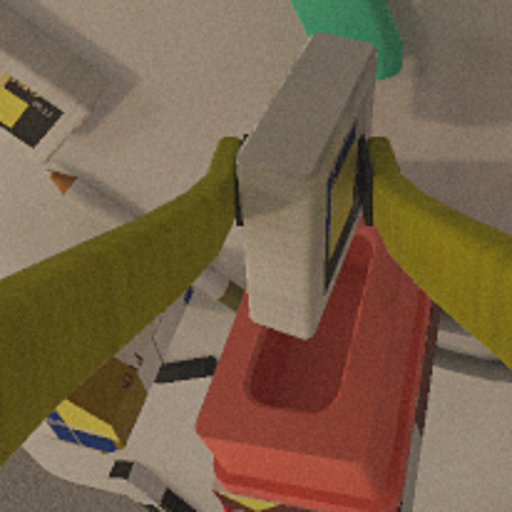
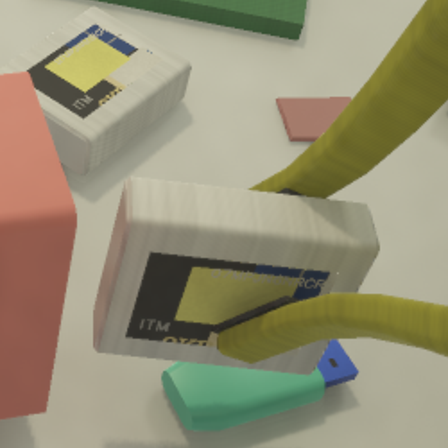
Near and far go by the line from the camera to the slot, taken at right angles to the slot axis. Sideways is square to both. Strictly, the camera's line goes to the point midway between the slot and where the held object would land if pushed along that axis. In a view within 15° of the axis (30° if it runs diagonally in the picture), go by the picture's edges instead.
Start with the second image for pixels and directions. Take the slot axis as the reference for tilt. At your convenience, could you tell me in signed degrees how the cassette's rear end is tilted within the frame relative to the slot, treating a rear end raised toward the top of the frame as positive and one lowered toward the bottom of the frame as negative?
-14°

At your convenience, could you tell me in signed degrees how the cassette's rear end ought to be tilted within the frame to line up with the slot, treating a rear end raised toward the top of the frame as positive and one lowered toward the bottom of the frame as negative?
+14°

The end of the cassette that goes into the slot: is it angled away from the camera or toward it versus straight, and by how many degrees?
Away from the camera, 9°

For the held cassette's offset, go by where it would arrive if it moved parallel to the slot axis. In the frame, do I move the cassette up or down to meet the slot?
up

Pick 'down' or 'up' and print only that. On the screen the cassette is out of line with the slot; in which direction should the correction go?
up
